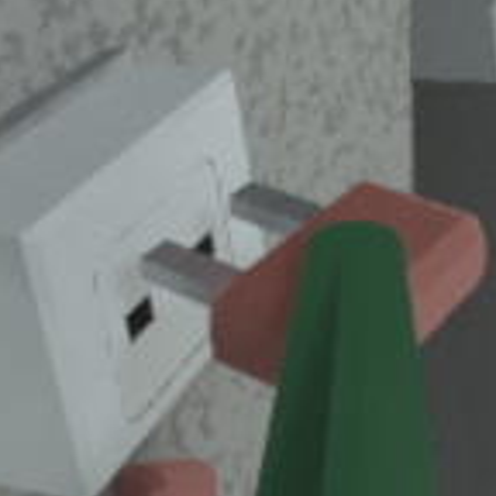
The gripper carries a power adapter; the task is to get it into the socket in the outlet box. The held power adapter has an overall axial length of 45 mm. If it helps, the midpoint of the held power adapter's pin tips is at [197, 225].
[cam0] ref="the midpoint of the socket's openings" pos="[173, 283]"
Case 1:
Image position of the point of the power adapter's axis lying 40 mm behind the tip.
[399, 304]
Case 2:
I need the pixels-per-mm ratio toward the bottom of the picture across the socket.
5.7
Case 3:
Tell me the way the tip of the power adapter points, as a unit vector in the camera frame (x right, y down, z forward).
[-0.84, -0.22, 0.50]
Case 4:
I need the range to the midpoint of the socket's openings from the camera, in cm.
21.4 cm
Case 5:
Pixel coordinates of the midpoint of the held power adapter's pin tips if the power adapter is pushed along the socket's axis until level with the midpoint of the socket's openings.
[145, 221]
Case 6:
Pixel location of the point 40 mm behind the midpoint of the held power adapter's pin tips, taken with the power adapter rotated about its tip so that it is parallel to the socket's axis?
[420, 247]
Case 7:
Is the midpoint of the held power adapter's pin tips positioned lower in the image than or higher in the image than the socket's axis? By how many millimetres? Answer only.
Higher, 10 mm
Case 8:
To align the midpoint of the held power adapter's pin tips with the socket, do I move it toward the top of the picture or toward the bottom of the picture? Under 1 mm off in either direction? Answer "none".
Down
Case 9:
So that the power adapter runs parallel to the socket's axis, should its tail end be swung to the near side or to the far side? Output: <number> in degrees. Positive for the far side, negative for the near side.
+5
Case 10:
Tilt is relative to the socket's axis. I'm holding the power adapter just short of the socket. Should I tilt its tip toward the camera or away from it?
Toward the camera.
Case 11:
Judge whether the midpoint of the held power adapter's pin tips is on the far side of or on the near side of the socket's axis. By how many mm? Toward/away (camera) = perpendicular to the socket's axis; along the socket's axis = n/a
Near side, 12 mm
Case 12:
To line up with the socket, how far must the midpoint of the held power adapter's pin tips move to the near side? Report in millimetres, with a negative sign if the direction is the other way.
-12
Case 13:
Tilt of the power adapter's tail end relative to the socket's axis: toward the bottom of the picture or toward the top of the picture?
Down
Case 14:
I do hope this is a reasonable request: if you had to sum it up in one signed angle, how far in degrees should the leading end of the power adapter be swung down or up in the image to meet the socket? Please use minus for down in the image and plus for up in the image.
-13°
